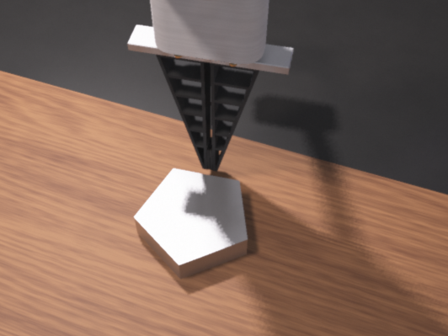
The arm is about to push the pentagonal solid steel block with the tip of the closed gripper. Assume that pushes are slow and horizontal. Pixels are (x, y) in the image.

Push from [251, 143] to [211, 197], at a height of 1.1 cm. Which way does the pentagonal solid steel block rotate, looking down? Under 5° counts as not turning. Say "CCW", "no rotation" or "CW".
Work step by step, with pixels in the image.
In the image, it goes mostly down.
The center of mass is at [195, 220].
The push's line passes through the center of mass.
Pushing down, through the center of mass, slides it with almost no turn.
Answer: no rotation
